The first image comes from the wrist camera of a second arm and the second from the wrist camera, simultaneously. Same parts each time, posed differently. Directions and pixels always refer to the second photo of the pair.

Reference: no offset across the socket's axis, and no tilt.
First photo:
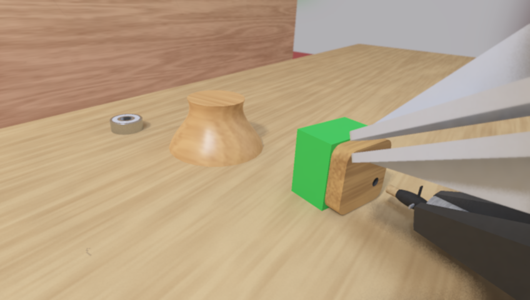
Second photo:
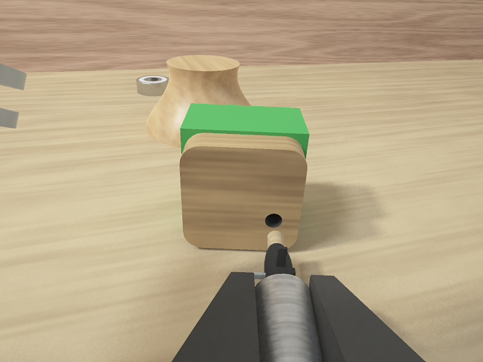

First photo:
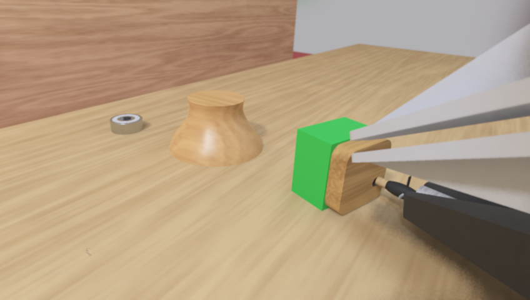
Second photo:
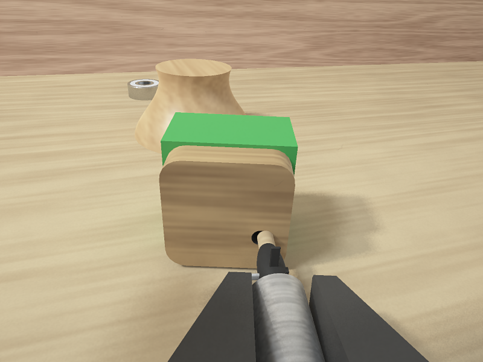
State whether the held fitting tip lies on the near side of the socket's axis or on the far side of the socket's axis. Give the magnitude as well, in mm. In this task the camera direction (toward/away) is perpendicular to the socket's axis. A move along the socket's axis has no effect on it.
near side, 0.6 mm

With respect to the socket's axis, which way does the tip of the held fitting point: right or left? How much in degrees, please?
left, 5°

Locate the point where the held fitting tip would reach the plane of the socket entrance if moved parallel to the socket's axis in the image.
(265, 236)

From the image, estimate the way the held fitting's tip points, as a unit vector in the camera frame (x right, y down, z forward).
[-0.07, -0.50, 0.86]

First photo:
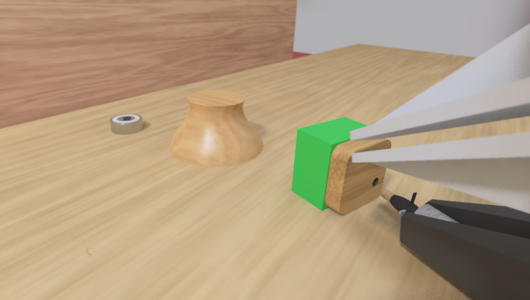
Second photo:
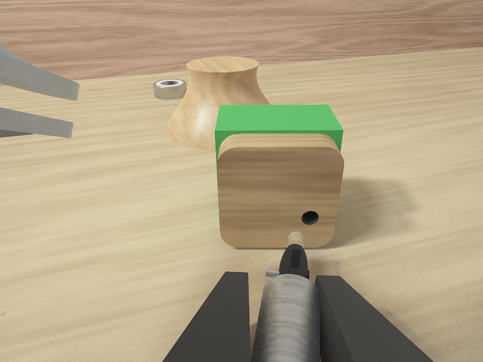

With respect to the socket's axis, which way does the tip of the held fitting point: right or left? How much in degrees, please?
right, 10°

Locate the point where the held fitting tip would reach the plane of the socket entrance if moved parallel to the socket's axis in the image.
(293, 218)

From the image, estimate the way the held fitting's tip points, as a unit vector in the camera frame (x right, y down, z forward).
[0.18, -0.51, 0.84]

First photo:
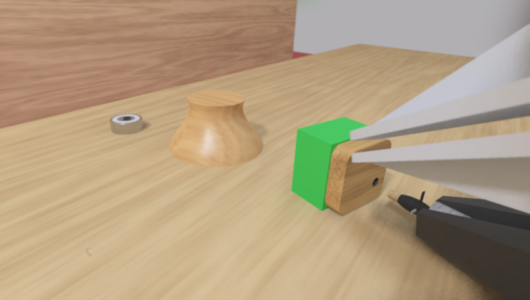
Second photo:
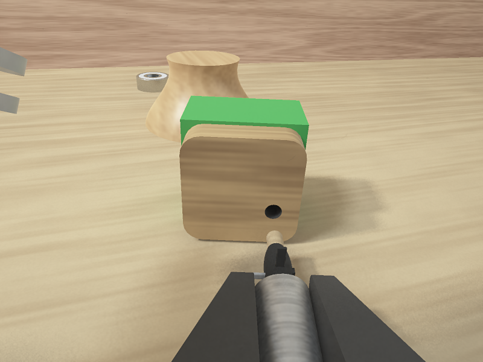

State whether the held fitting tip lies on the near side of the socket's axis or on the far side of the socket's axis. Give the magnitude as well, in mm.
far side, 2.4 mm

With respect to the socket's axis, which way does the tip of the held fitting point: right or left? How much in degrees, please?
0°

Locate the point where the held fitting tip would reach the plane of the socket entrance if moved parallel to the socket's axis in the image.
(272, 217)

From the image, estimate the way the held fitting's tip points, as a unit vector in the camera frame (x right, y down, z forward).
[0.00, -0.51, 0.86]
